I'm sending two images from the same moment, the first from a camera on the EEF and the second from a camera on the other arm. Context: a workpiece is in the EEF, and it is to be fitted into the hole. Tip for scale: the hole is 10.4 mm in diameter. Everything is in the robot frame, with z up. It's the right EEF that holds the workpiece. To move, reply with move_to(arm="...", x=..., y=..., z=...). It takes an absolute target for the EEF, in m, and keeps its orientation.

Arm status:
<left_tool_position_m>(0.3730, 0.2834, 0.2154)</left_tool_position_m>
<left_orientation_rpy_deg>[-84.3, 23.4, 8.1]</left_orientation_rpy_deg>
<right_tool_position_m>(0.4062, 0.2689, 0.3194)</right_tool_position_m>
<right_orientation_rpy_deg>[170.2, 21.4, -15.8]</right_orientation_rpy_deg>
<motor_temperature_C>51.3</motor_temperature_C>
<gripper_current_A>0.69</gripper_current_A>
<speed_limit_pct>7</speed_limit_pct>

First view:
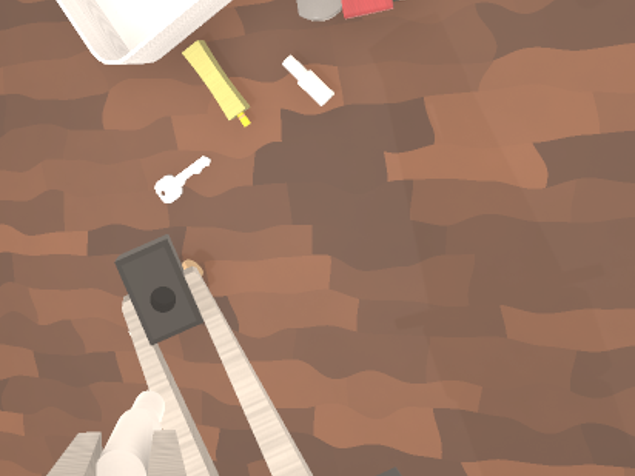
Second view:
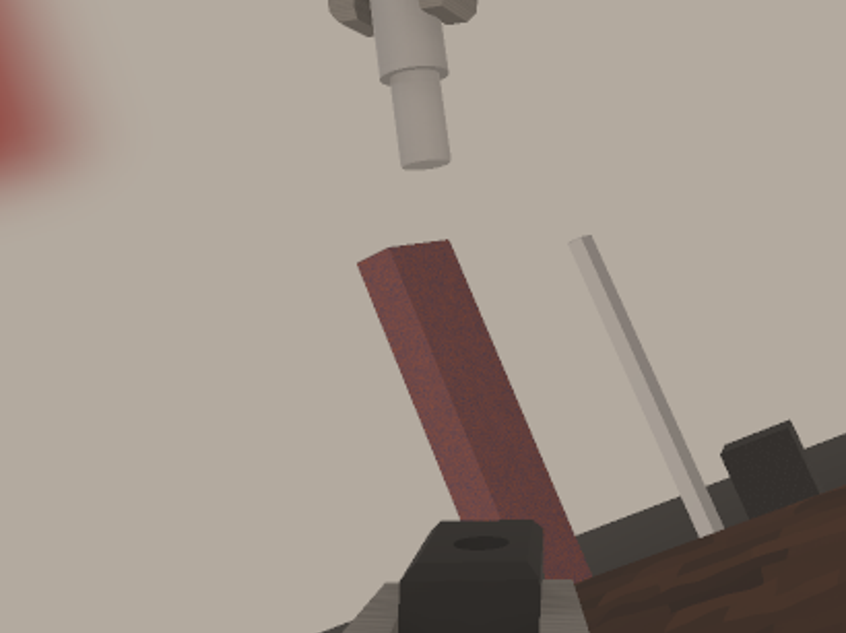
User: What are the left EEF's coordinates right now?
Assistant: (0.3730, 0.2834, 0.2154)
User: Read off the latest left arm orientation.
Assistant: [-84.3, 23.4, 8.1]
